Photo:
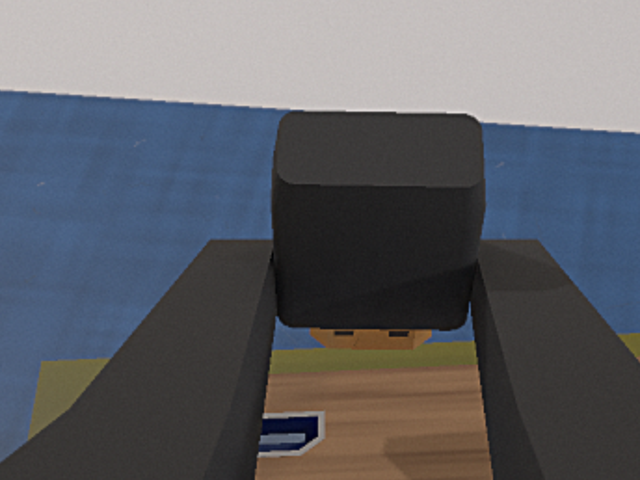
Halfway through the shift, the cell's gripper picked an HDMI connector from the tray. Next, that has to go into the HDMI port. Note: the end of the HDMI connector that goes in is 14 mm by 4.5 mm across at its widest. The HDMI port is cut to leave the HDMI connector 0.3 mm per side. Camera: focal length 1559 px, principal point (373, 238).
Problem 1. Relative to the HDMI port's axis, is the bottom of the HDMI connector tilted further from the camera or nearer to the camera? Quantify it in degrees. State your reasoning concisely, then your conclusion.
If it were straight, the HDMI connector would be seen about 43° from end-on
It's seen about 27° from end-on
Its top leans 43 - 27 = 16° nearer to the camera, so its bottom points further from the camera
Final answer: 16° further
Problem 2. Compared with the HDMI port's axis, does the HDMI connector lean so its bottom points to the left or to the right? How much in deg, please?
2° left
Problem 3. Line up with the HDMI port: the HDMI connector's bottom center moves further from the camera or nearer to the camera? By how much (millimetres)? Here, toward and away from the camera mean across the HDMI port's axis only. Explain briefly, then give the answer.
Bottom at (370, 333), HDMI port at (256, 435)
Gap along the axis ≈ 11.3 mm
Pushed straight in, it lands at (375, 396)
Its miss has a component of 24.7 px further from the camera
Scale that way ≈ 6.46 px/mm
Offset = 24.7 / 6.46 = 3.8 mm
Final answer: 3.8 mm nearer
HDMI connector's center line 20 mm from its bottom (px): (375, 245)
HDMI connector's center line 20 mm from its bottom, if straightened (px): (361, 205)
